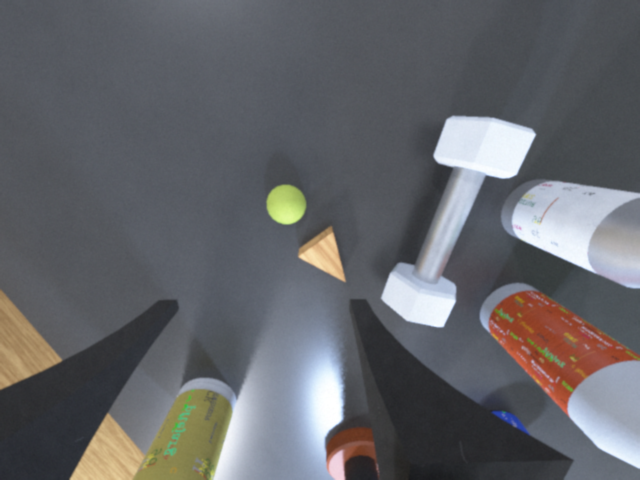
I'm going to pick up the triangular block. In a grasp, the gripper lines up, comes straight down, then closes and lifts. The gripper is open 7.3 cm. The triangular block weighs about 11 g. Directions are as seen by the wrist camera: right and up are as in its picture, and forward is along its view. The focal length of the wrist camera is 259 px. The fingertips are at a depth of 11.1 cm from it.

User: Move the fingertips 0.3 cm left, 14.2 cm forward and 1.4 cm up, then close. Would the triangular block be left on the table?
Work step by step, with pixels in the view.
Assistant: Open fingertips: [254, 254] and [329, 254]
Their height above the table: 0.7 cm
Way in: a finger hits the triangular block at [336, 261].
Answer: Yes
